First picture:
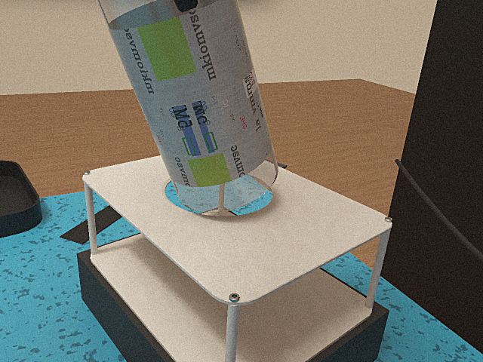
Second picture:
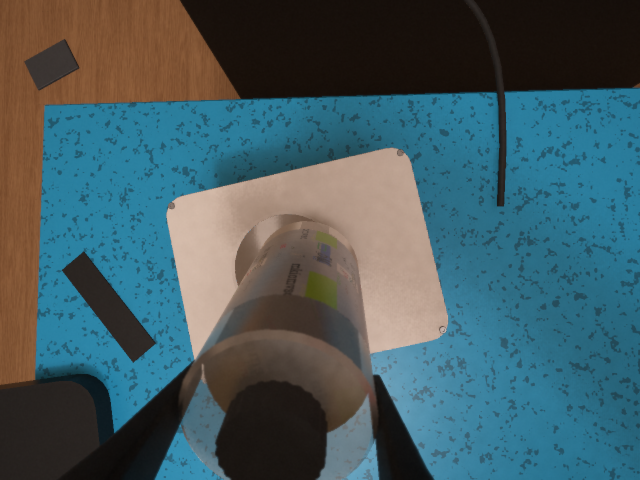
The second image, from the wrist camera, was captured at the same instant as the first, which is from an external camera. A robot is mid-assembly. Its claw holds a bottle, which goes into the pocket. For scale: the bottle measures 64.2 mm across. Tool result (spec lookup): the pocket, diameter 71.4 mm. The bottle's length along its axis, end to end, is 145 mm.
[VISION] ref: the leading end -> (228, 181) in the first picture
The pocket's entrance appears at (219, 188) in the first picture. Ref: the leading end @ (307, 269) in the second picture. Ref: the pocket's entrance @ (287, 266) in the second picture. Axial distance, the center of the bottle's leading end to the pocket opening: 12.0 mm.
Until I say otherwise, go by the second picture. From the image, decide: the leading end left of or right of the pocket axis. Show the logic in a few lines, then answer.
Leading end at (307, 269), pocket at (287, 266)
Gap along the axis ≈ 12.0 mm
Pushed straight in, it lands at (309, 268)
Its miss has a component of 22.2 px right
Scale that way ≈ 1.49 px/mm
Offset = 22.2 / 1.49 = 14.9 mm
Final answer: Right

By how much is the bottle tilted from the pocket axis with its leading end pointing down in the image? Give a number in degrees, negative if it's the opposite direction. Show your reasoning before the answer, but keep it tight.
Leading end at (307, 269)
50 mm back along its center line: (300, 304)
If it were straight, that would be at (299, 270)
The difference has a component of 34.1 px down in the image
At about 1.96 px/mm, that's 34.1 / 1.96 = 17.4 mm
Its back end leans asin(17.4 / 50) = 20° that way, so its leading end points up in the image
Final answer: -20

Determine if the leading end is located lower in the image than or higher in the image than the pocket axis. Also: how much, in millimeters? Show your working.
Leading end at (307, 269), pocket at (287, 266)
Gap along the axis ≈ 12.0 mm
Pushed straight in, it lands at (309, 268)
Its miss has a component of 2.1 px down in the image
Scale that way ≈ 1.5 px/mm
Offset = 2.1 / 1.5 = 1.4 mm
Final answer: Lower, 1.4 mm

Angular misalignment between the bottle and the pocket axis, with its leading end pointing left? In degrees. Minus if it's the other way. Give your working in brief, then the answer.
Leading end at (307, 269)
50 mm back along its center line: (300, 304)
If it were straight, that would be at (299, 270)
The difference has a component of 0.8 px right
At about 1.94 px/mm, that's 0.8 / 1.94 = 0.4 mm
Its back end leans asin(0.4 / 50) = 0° that way
Final answer: 0
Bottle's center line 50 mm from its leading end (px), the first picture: (204, 109)
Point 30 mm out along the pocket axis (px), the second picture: (279, 267)
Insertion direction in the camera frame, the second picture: [0.06, 0.06, 1.00]
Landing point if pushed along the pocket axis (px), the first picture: (227, 198)
